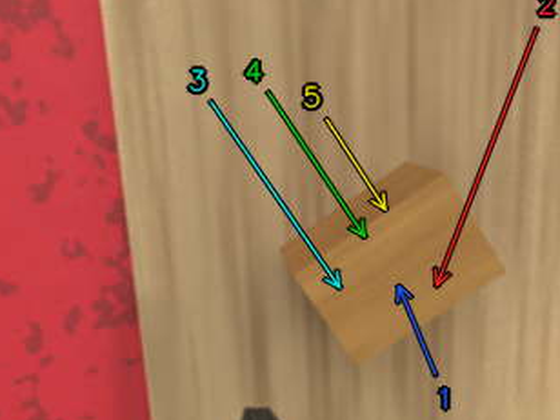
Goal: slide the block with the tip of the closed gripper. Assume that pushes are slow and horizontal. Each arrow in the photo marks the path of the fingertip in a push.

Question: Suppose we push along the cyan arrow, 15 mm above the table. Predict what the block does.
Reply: It slides, and turns counterclockwise by about 40° (seen from above).
